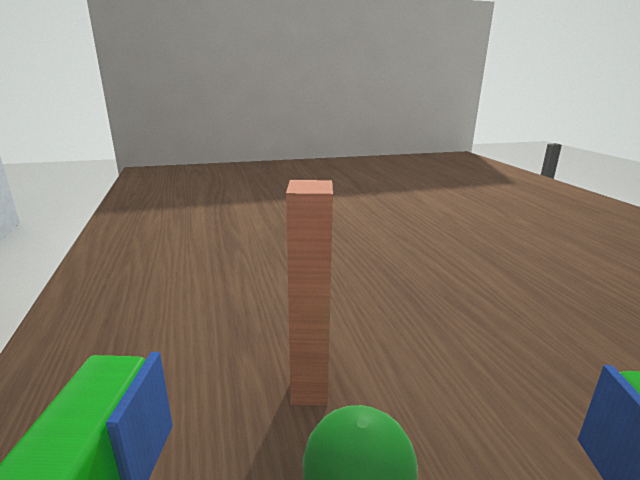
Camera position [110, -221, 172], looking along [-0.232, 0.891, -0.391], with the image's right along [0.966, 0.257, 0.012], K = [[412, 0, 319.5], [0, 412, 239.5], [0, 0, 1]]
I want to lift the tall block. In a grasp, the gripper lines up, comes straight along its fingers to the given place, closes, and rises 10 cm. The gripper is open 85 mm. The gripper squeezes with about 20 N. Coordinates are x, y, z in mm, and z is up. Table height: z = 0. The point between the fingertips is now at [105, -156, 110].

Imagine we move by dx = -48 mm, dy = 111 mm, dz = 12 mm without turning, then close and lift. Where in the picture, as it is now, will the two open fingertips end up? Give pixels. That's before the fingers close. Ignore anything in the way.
[212, 180] and [397, 183]

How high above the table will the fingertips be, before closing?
123 mm

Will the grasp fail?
No.
